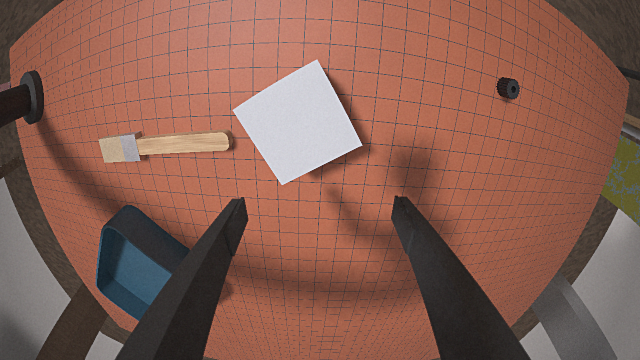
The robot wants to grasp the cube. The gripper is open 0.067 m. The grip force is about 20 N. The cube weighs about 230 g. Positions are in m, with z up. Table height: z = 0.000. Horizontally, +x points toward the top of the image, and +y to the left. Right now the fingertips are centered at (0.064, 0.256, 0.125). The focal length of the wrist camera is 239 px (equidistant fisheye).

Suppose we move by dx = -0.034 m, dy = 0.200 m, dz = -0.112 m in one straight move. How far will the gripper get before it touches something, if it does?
All the way

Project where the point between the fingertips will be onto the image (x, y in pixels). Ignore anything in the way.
(143, 173)

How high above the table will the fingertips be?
0.013 m

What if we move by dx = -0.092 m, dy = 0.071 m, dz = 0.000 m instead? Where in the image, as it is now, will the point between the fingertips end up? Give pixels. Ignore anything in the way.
(222, 310)

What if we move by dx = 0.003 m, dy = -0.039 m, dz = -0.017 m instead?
(394, 184)
